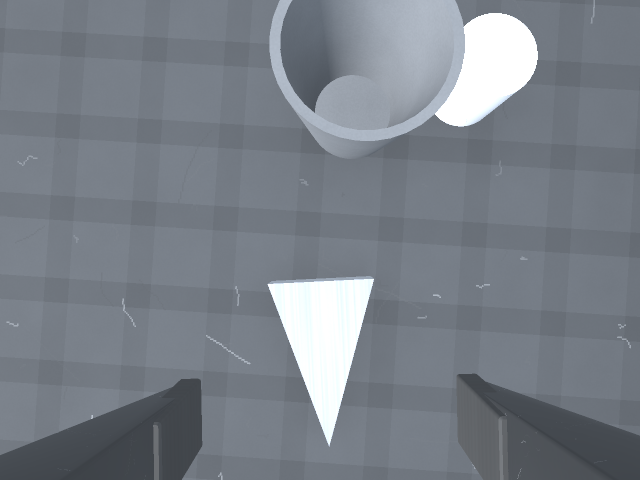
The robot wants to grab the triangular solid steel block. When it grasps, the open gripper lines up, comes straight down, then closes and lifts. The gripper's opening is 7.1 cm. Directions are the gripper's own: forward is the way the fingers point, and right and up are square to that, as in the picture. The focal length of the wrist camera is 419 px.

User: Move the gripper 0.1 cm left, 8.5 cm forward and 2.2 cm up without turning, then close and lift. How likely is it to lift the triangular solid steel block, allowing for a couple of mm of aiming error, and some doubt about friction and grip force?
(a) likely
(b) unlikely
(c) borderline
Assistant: a

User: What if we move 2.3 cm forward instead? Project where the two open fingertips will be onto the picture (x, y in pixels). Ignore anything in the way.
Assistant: (222, 385) and (435, 381)

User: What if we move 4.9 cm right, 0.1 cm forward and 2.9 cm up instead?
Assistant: (372, 305) and (626, 300)
